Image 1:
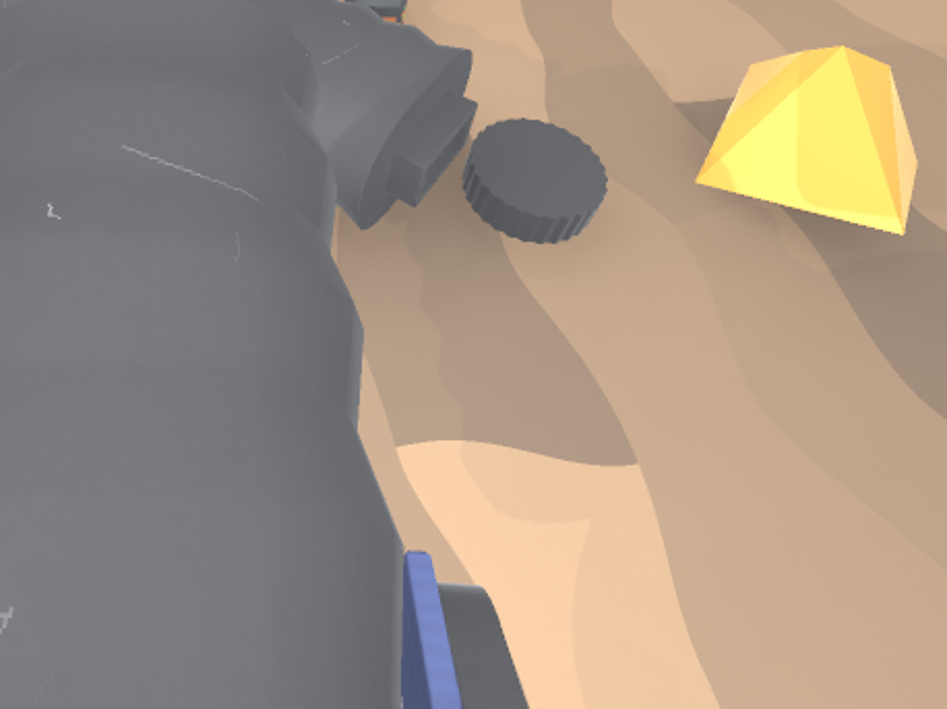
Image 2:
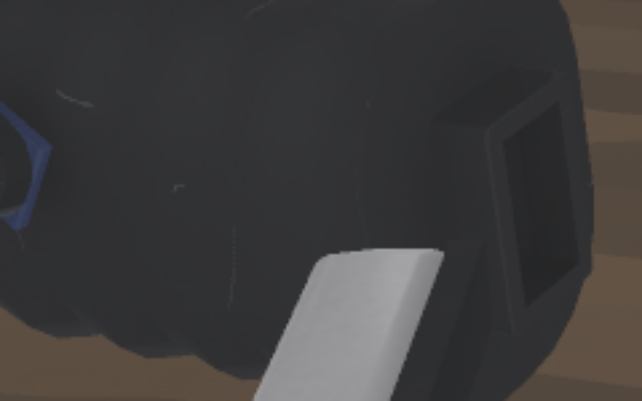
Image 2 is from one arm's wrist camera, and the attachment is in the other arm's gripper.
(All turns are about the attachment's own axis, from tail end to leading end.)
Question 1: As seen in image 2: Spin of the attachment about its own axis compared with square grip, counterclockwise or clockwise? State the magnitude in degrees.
Counterclockwise, 13°
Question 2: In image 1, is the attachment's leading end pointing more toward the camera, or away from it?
Away
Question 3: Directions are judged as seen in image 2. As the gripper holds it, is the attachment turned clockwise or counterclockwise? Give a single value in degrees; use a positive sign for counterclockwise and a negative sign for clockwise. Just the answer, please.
13
